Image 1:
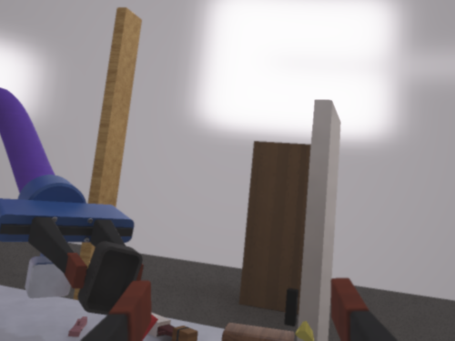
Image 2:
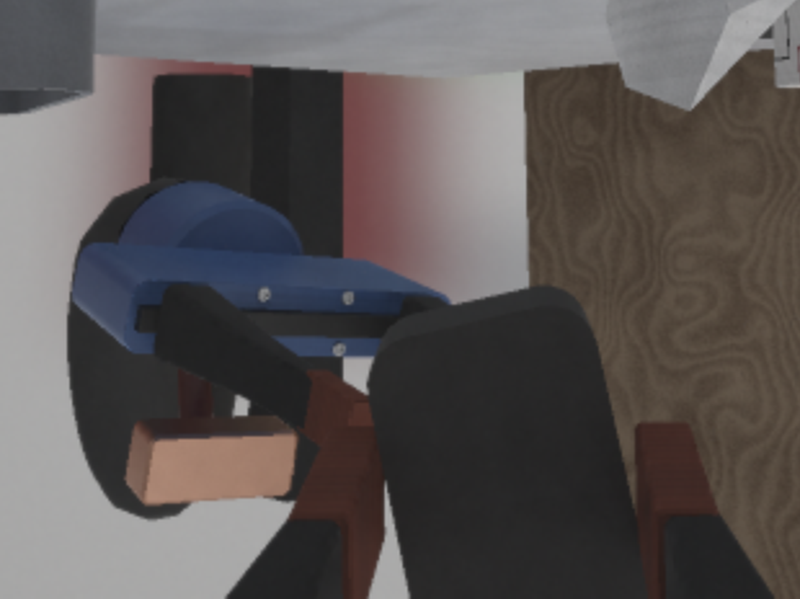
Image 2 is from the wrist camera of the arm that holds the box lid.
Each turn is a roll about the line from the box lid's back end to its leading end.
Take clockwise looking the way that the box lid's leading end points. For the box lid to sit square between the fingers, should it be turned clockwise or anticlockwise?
clockwise

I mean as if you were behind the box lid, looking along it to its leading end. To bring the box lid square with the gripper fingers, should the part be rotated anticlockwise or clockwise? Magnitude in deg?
clockwise, 11°

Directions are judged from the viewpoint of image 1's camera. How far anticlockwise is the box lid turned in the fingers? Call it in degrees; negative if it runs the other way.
-11
